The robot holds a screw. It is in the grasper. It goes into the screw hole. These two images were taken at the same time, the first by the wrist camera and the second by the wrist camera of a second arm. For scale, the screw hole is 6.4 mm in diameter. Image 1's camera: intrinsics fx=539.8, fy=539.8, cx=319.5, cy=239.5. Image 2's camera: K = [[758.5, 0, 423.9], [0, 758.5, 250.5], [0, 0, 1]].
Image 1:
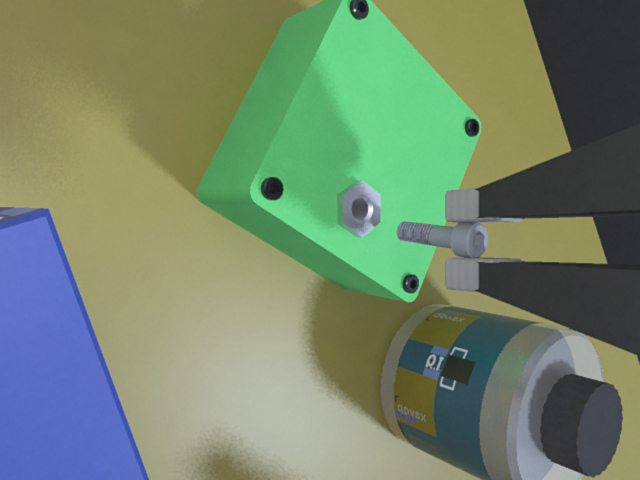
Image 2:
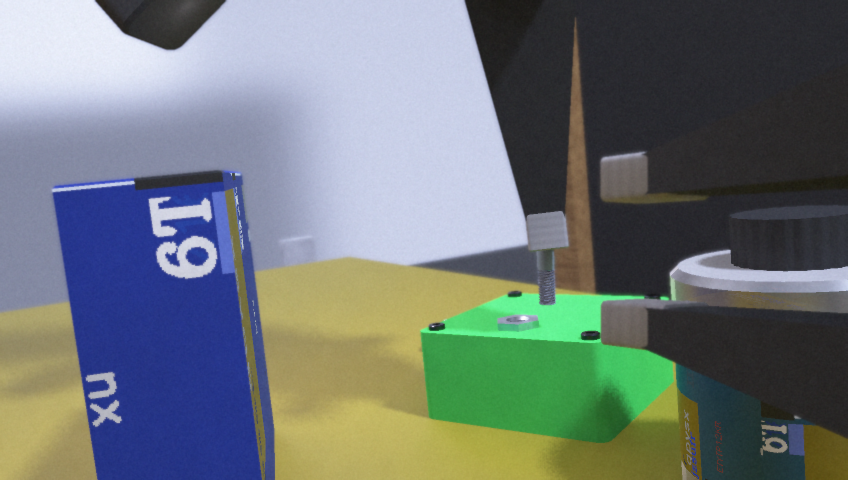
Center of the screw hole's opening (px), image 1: (362, 209)
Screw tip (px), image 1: (403, 231)
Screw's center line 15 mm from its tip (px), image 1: (444, 236)
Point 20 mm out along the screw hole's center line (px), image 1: (413, 209)
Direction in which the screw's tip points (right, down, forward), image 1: [-0.62, -0.11, 0.77]
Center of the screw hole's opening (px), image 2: (517, 319)
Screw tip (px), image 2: (547, 303)
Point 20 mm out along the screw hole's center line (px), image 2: (512, 263)
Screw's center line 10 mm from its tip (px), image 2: (546, 275)
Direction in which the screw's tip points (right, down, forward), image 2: [0.07, 0.98, 0.18]
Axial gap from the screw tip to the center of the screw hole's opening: 6.0 mm
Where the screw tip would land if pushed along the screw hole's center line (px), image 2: (548, 320)
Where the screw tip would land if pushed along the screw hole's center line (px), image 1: (388, 230)
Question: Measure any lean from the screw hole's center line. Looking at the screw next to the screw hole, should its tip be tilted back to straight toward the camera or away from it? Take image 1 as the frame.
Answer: Its tip should be tilted back away from the camera.
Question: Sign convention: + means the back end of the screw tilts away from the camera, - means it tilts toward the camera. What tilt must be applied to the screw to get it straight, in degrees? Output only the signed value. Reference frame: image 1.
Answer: -2
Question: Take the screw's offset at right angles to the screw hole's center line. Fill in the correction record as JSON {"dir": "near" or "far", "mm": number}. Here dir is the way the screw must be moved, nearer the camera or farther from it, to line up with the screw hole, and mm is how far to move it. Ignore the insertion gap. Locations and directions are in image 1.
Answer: {"dir": "near", "mm": 10.8}
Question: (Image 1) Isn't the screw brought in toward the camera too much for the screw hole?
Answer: No
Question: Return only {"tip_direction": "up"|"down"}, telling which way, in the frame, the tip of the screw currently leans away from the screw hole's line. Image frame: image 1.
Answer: {"tip_direction": "up"}
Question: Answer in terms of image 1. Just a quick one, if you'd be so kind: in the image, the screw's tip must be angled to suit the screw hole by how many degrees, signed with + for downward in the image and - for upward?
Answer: +3°
